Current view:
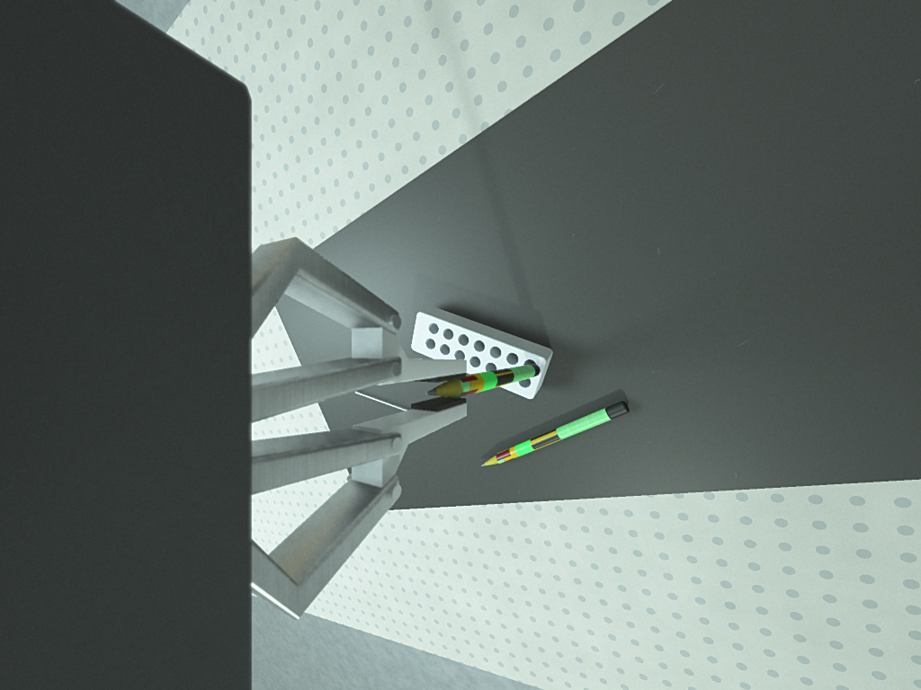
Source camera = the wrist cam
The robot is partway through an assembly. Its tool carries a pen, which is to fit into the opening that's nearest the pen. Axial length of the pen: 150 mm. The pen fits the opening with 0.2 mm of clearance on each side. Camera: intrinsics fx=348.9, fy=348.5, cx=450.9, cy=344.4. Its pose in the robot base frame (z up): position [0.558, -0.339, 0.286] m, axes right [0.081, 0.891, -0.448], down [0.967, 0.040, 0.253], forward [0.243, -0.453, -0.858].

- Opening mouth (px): x=529, y=365
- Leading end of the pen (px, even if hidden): x=534, y=370
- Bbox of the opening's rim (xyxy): [523, 359, 536, 371]
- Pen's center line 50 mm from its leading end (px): x=512, y=375
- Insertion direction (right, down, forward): [0.45, -0.25, 0.86]
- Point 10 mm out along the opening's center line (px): x=526, y=369
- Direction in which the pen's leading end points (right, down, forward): [0.50, 0.00, 0.87]
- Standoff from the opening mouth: 3.6 mm
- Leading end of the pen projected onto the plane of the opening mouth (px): x=535, y=368
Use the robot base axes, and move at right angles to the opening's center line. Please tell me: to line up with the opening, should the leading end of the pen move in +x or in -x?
-x
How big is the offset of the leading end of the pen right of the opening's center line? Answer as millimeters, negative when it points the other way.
4.5
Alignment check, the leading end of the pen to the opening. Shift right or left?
Left
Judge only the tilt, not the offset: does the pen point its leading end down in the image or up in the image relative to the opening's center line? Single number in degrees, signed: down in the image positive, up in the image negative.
14
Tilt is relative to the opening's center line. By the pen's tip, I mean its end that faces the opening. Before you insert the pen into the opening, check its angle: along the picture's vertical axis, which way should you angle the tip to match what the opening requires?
Up
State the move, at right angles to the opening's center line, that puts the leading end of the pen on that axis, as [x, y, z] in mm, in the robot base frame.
[-2.3, -4.3, 0.0]
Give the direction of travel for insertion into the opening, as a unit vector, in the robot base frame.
[0.00, 0.00, -1.00]
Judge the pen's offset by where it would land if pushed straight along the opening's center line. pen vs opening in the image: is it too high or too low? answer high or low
low
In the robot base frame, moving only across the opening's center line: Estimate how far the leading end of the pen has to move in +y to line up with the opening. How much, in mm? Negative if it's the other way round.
-4.3
